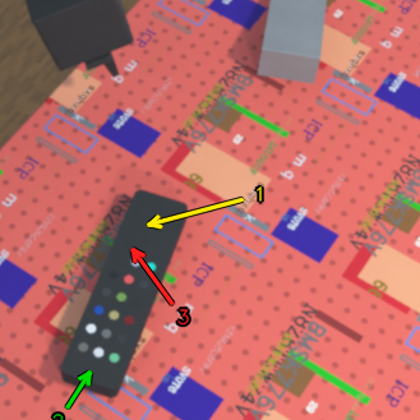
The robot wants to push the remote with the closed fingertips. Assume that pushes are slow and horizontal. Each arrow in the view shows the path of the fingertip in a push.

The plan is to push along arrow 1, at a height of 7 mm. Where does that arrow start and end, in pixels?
From [242, 199] to [149, 224]

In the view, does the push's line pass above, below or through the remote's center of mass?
Above it

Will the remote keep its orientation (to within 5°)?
No.
